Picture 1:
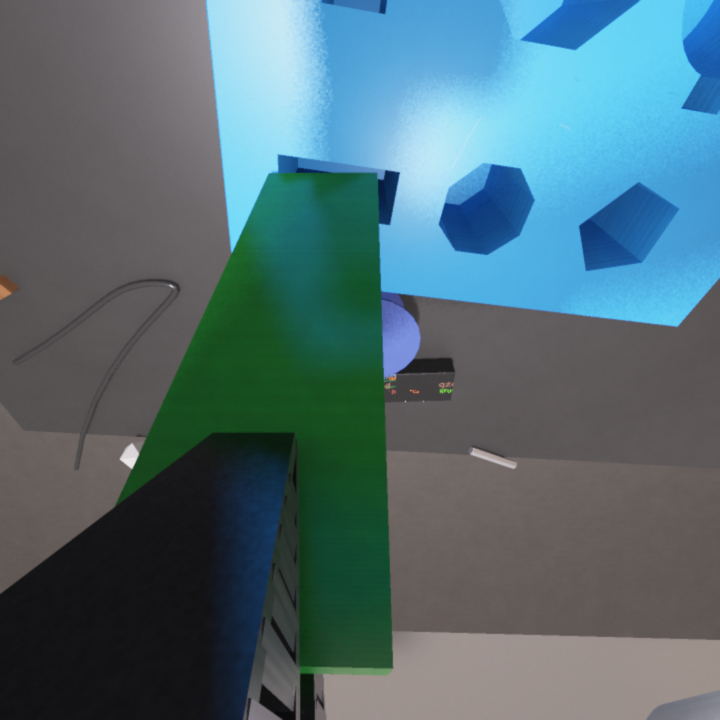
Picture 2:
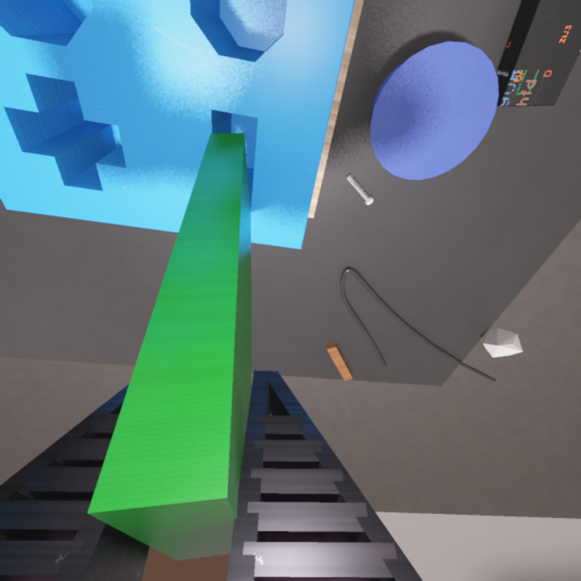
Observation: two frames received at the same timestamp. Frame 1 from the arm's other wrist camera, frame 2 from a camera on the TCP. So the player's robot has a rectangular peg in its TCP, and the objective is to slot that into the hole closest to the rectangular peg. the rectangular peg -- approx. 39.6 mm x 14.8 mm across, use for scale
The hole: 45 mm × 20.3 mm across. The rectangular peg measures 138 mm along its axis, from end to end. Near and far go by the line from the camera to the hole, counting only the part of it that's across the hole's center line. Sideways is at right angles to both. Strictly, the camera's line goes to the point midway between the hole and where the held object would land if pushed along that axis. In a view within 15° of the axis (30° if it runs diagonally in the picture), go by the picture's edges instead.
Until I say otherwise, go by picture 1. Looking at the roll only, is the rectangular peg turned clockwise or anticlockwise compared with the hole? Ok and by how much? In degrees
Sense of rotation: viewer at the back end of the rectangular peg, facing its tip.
anticlockwise, 8°
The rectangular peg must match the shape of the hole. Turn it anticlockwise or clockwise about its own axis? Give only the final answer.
clockwise
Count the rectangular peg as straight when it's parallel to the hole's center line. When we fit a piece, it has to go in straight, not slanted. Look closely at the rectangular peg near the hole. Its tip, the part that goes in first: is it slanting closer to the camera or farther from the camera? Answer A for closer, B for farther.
A
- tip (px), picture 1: [324, 193]
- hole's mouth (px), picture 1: [337, 191]
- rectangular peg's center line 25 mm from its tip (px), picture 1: [318, 226]
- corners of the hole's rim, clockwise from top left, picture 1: [277, 154], [400, 172], [390, 225], [278, 210]
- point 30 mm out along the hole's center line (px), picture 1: [332, 222]
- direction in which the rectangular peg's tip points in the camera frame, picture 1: [0.02, -0.74, 0.68]
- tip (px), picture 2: [232, 177]
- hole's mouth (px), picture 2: [233, 165]
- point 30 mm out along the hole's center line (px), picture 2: [222, 191]
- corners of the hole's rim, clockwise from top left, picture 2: [211, 109], [258, 117], [250, 210], [212, 205]
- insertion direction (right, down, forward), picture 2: [0.00, -0.66, 0.75]
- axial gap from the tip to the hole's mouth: 3 mm
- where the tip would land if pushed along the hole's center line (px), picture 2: [233, 175]
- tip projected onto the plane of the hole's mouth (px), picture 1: [325, 190]
